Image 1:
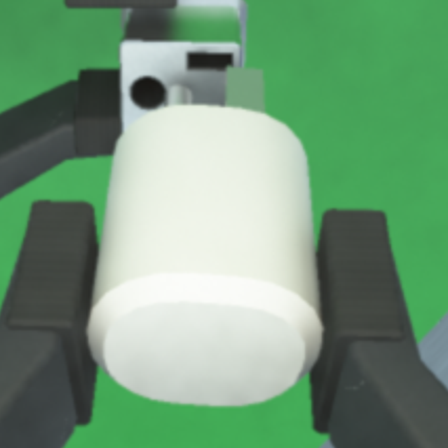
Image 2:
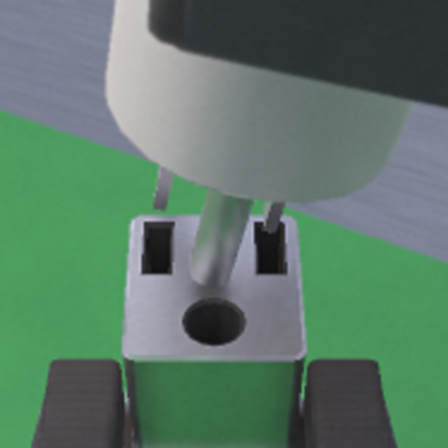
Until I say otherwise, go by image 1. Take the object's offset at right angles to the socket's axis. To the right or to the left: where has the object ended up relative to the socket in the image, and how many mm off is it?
To the right, 5.6 mm
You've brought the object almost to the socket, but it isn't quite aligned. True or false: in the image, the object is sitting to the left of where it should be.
False
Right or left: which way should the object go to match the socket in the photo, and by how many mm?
Left, 5.6 mm
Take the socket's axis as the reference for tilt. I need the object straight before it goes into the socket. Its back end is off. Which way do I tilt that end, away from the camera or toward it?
Toward the camera.
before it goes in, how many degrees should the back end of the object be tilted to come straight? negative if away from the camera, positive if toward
+11°
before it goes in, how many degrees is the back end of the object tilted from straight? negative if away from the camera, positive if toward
-11°
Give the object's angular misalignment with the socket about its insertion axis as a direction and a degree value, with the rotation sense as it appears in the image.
clockwise 4 deg
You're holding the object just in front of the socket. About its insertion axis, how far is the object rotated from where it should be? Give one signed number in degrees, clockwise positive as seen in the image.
+4°
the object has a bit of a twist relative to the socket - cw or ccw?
cw
